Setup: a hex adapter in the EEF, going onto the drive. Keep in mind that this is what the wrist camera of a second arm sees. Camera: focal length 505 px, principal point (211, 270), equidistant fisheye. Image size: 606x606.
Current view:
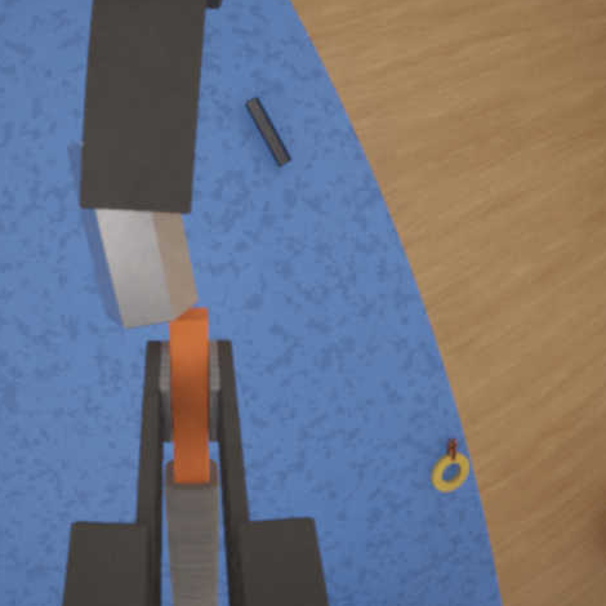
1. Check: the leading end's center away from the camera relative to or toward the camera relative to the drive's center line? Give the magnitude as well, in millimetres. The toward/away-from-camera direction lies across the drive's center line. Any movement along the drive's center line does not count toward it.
Toward, 2.8 mm

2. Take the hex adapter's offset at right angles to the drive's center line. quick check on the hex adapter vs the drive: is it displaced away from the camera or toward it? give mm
toward the camera, 2.8 mm

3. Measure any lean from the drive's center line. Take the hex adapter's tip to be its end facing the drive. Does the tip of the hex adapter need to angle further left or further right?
Further left

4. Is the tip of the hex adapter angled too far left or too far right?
Too far right

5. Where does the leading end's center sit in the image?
(152, 310)

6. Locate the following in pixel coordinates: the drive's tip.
(188, 313)

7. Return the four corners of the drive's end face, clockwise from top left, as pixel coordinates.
(170, 307), (207, 307), (208, 320), (168, 320)

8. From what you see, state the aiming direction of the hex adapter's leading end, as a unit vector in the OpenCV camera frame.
[0.18, 0.94, 0.28]

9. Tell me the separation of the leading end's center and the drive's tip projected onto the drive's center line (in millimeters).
2.1 mm

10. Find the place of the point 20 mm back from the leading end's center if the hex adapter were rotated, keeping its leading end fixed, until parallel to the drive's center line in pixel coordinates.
(149, 228)

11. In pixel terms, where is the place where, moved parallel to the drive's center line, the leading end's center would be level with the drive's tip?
(152, 318)

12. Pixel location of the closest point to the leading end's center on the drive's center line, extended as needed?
(188, 305)
